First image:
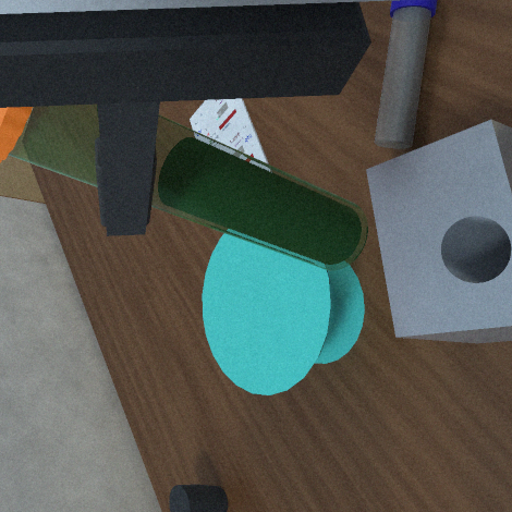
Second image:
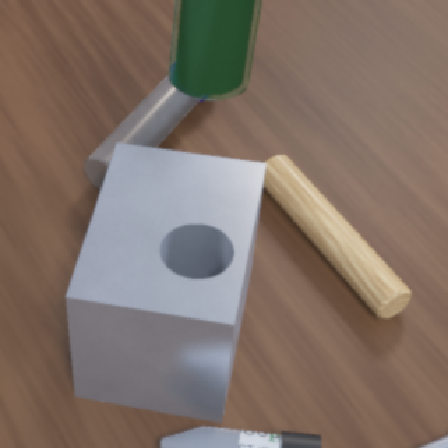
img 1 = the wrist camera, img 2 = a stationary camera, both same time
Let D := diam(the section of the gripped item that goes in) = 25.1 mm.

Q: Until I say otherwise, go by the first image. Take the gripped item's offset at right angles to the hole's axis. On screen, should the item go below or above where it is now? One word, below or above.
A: above
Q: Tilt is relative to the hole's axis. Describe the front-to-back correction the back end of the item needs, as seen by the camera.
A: Leaning toward the camera
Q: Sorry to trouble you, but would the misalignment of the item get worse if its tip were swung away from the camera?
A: No
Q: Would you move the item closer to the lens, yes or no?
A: No
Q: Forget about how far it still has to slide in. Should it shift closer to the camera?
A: No
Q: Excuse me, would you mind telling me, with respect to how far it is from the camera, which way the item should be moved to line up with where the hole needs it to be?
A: Farther from the camera
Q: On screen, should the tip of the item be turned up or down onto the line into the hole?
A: up
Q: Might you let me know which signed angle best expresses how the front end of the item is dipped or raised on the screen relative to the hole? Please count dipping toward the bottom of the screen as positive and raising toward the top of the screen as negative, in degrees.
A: +8°
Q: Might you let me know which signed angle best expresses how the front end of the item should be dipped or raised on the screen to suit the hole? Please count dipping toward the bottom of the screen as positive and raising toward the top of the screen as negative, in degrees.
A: -8°
